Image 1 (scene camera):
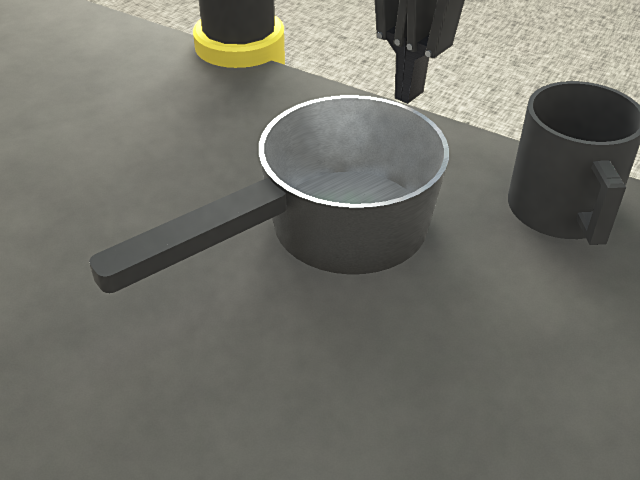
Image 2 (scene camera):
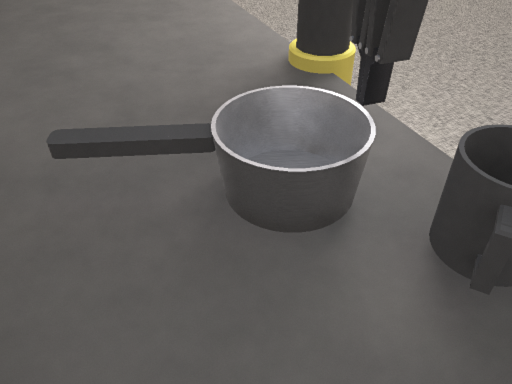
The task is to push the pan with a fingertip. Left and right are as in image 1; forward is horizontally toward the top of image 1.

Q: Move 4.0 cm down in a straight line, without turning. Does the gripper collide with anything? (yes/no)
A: yes
